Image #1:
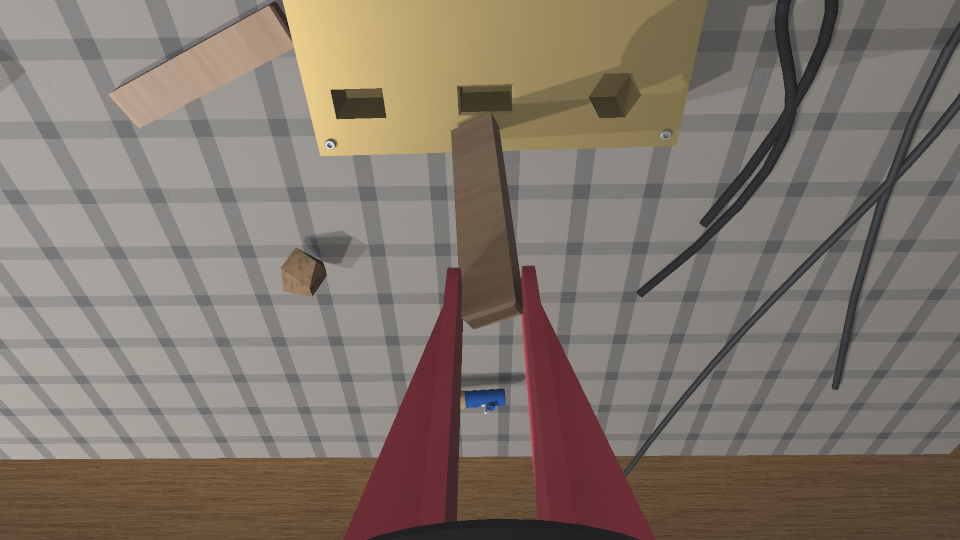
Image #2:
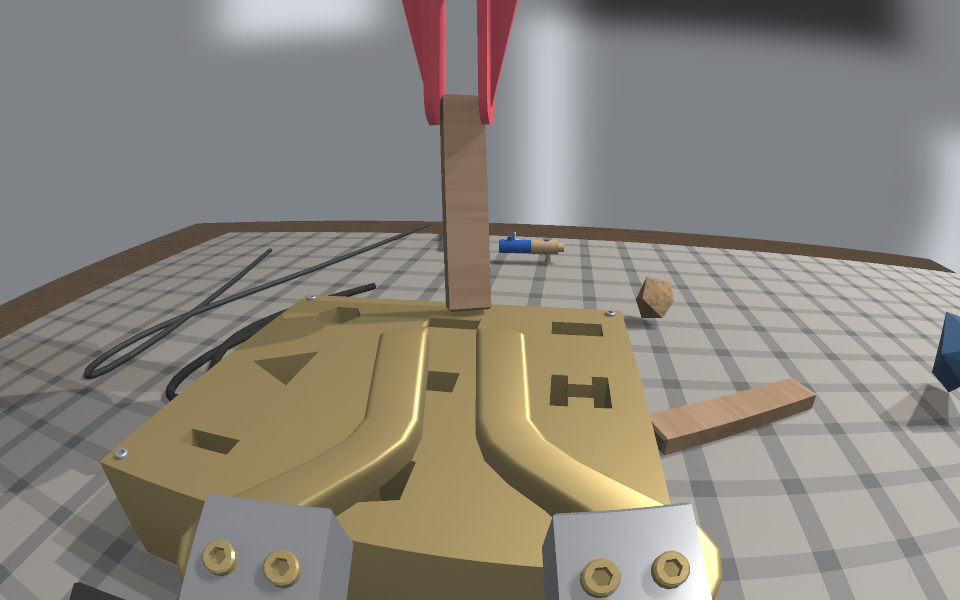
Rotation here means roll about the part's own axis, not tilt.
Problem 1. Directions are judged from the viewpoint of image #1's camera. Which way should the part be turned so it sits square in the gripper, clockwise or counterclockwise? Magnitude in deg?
25° clockwise

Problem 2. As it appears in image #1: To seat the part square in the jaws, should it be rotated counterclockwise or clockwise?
clockwise
